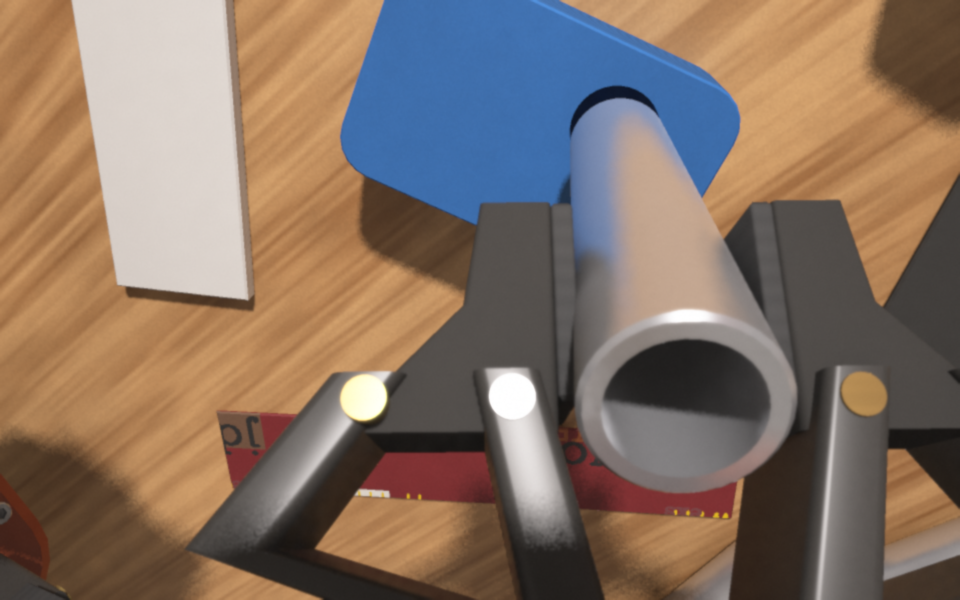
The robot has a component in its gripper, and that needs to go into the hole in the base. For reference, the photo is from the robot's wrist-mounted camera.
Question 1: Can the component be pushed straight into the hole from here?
Yes. It's lined up and straight, so guide it straight in.

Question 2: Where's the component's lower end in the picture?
[617, 147]

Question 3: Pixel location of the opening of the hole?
[614, 131]

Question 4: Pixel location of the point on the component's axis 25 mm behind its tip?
[627, 183]

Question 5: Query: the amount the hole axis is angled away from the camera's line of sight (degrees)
13

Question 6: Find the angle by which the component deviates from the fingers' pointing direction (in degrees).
46

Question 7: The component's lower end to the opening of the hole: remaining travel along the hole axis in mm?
Unclear when looking along the axis: about 2 to 20 mm. A look from the side would help.

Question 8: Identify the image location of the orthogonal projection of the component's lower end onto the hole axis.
[617, 147]

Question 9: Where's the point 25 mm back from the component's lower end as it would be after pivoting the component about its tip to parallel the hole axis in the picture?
[625, 183]

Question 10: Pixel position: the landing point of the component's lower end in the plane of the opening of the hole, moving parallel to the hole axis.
[614, 131]
